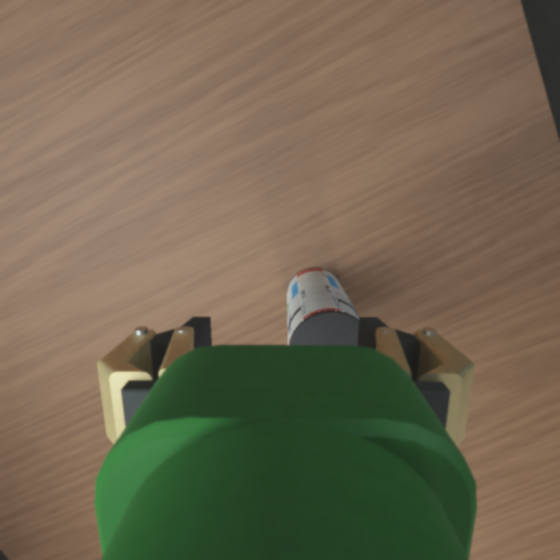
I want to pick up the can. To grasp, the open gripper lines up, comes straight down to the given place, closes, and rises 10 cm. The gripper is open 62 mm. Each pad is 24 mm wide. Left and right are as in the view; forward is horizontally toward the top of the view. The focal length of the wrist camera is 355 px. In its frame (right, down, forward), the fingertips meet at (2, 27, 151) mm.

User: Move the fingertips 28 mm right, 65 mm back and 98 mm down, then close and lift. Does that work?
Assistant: No.

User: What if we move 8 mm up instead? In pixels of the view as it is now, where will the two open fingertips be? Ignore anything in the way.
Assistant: (208, 350) and (361, 351)

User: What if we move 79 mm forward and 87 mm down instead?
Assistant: (234, 164) and (335, 164)

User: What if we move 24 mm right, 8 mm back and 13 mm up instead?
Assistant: (265, 375) and (423, 376)

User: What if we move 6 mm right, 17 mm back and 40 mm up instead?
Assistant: (207, 441) and (397, 442)
